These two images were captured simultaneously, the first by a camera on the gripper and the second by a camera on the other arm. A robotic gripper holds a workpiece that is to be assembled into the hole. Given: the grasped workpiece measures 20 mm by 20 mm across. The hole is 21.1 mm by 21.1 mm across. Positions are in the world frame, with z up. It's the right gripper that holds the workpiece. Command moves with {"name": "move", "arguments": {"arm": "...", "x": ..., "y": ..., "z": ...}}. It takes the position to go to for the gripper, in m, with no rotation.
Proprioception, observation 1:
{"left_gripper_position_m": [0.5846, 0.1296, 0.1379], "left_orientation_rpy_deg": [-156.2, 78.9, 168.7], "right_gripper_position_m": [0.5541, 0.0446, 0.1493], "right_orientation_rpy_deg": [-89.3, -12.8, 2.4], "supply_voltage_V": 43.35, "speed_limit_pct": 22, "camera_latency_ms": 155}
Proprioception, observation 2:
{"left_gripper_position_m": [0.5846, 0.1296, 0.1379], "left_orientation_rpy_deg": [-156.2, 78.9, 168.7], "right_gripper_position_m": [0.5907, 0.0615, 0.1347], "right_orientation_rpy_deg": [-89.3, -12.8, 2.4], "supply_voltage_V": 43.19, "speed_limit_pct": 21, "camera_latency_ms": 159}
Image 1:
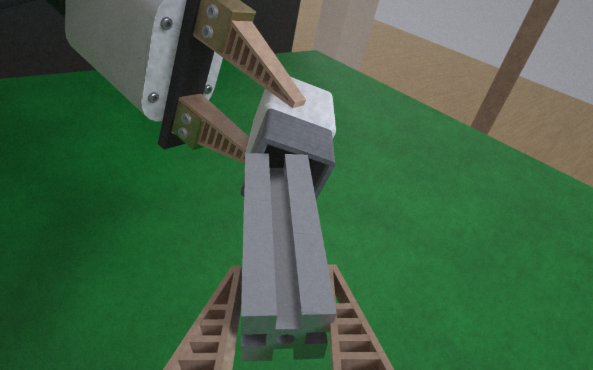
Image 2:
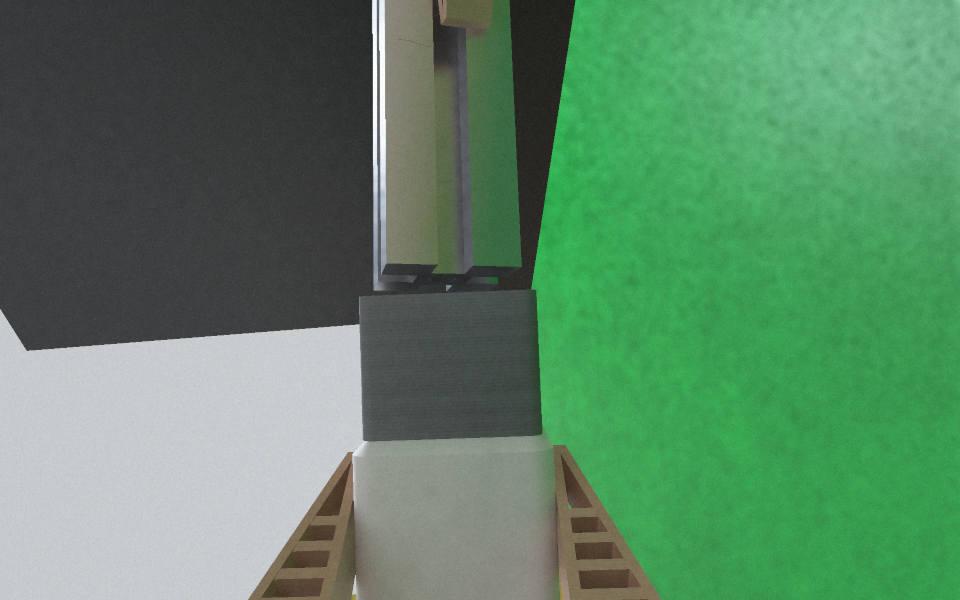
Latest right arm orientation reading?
[-89.3, -12.8, 2.4]
